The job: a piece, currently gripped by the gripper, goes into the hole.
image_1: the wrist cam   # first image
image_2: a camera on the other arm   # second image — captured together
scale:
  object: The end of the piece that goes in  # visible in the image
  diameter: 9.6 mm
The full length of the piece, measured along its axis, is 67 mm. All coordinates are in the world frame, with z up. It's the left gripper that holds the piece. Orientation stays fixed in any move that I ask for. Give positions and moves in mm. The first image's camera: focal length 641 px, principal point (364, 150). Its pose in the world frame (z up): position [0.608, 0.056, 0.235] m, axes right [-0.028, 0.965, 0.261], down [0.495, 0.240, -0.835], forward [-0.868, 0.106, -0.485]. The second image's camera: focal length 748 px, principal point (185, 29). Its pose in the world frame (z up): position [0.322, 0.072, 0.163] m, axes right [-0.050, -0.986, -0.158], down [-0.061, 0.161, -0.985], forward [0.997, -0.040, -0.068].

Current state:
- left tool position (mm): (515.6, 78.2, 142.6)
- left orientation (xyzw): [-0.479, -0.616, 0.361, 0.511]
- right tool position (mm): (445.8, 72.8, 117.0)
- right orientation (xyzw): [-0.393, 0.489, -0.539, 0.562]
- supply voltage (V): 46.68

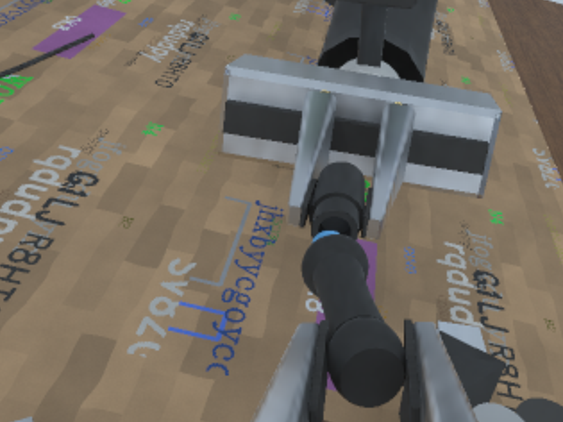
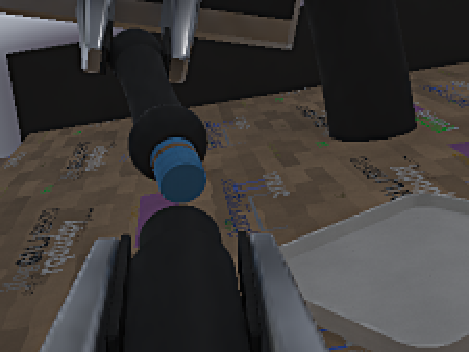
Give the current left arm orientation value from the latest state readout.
[-0.479, -0.616, 0.361, 0.511]
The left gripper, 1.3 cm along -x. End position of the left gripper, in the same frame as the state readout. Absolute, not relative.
(502.6, 78.2, 142.6)
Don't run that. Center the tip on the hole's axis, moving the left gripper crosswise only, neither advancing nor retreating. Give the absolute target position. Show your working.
Now at (515.6, 78.2, 142.6)
Move by (0.6, 1.6, -2.4)
x: 515.6 + 0.6 = 516.2
y: 78.2 + 1.6 = 79.8
z: 142.6 - 2.4 = 140.2
Answer: (516.2, 79.8, 140.2)
